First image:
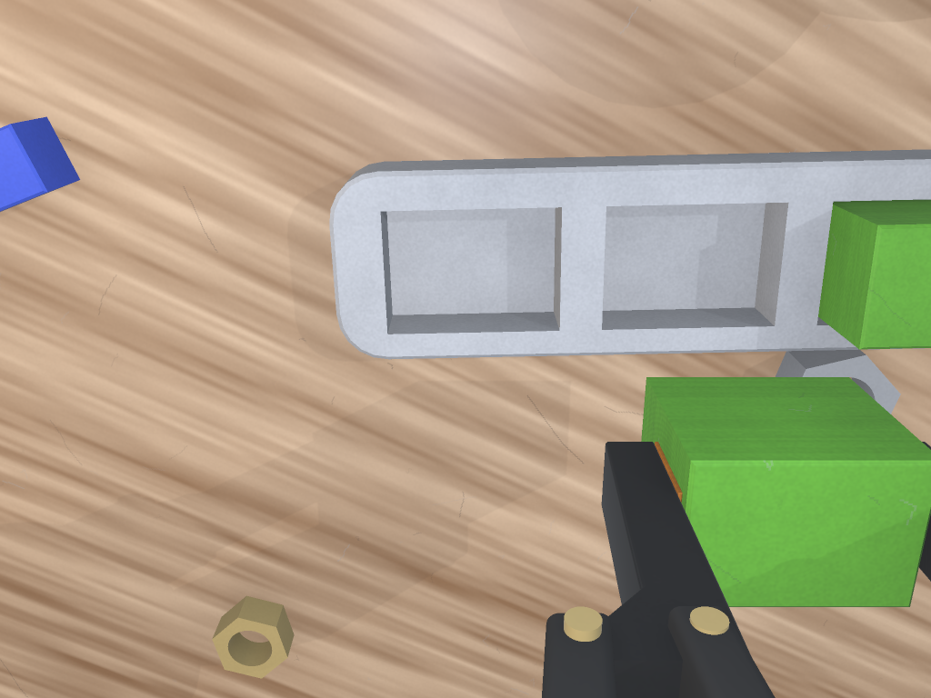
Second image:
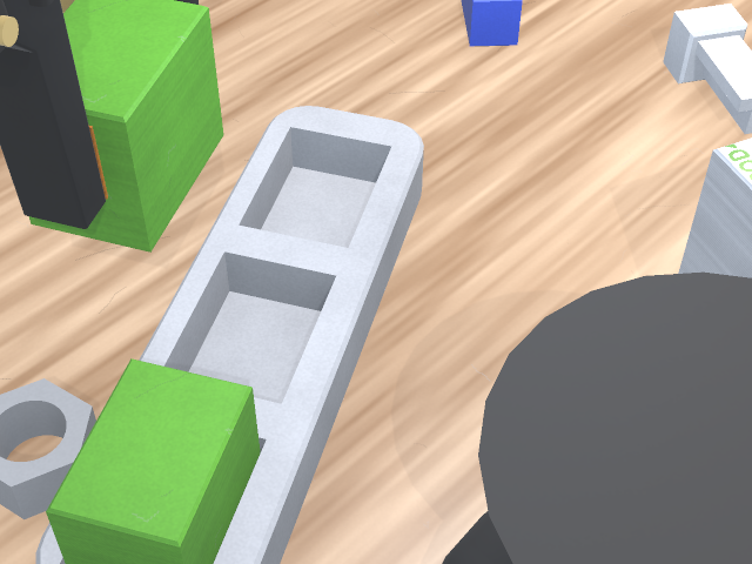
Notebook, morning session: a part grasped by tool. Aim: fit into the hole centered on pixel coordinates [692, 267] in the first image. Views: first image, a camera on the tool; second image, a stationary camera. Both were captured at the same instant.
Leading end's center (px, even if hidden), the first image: (738, 439)
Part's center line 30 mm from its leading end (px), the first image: (794, 521)
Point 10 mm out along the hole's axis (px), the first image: (704, 279)
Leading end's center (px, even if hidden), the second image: (131, 180)
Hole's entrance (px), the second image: (251, 323)
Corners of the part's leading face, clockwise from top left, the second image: (115, 116), (220, 138), (149, 251), (36, 225)
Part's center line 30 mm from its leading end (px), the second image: (109, 67)
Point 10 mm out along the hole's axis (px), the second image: (248, 295)
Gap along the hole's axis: 40 mm
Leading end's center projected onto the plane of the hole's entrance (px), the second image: (156, 304)
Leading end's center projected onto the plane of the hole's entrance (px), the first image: (687, 364)
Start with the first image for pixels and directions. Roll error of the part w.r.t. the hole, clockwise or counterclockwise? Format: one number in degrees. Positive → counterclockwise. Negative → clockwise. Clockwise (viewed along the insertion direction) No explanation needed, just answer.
-1
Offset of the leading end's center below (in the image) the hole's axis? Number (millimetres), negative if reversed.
+24
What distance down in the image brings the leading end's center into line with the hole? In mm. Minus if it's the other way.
-24
